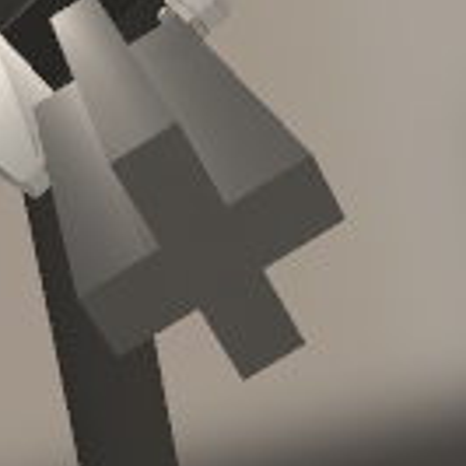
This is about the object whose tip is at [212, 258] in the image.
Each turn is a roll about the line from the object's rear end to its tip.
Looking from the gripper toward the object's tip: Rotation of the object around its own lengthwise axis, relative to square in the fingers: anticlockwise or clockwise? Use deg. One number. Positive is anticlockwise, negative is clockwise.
+11.6

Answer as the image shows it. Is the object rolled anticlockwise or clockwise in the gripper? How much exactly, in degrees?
11.6° clockwise

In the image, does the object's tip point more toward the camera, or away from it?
toward
